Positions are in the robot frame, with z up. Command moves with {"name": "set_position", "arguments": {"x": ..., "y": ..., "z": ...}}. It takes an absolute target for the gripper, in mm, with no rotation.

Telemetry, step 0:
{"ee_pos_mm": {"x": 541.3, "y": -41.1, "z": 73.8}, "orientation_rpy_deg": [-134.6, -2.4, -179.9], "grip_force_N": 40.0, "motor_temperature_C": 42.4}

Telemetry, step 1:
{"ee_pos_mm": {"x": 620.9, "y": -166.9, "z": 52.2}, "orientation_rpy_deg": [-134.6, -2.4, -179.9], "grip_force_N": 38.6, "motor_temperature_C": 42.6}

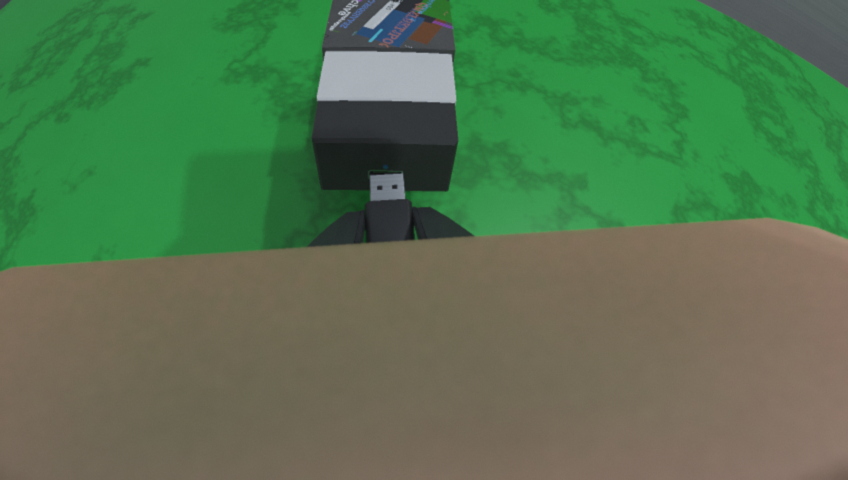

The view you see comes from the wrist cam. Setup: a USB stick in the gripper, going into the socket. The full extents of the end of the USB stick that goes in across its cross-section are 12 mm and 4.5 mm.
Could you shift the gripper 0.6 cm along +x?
{"name": "set_position", "arguments": {"x": 626.9, "y": -166.9, "z": 52.2}}
